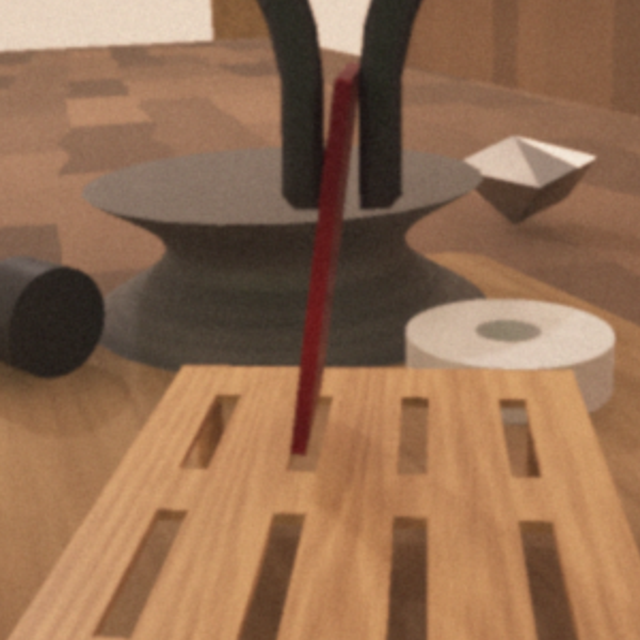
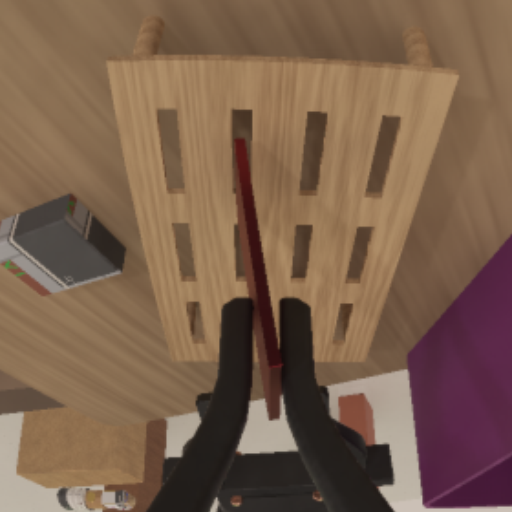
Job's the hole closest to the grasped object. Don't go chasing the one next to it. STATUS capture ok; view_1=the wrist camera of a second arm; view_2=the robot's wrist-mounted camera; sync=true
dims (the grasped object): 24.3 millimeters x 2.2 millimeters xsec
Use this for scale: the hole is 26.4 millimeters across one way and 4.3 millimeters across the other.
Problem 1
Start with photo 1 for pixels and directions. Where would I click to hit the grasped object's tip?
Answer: [307, 417]

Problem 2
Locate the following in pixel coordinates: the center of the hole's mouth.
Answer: [311, 430]

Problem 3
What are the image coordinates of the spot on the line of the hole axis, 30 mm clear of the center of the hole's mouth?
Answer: [304, 240]

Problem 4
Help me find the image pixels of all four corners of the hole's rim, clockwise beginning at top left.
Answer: [307, 395], [333, 395], [316, 472], [285, 471]

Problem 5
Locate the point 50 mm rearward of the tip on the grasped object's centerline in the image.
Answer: [348, 81]

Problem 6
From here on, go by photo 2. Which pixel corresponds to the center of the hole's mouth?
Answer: [241, 154]

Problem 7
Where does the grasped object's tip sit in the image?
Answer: [240, 177]

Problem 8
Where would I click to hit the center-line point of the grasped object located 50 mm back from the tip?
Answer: [273, 388]

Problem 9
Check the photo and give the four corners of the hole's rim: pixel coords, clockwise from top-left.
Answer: [231, 109], [252, 109], [251, 194], [232, 194]

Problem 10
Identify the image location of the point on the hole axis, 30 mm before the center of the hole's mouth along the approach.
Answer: [235, 268]

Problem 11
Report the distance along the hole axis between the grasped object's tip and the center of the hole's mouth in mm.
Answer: 3.7 mm

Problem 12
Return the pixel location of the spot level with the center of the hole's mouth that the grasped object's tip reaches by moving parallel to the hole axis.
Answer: [241, 165]

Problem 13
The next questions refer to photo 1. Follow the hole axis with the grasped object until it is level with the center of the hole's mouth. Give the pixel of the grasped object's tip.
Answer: [307, 440]

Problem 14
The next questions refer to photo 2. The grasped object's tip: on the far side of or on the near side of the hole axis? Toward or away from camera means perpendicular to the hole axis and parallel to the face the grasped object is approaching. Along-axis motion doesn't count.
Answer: Far side

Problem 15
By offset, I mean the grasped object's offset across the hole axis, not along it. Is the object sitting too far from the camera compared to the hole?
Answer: Yes

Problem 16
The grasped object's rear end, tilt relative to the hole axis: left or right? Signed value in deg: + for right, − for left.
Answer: 9

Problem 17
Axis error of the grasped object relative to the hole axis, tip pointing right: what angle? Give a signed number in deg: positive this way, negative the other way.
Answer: -9

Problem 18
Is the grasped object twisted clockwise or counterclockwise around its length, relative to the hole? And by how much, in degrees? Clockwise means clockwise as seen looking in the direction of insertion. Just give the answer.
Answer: Counterclockwise, 1°
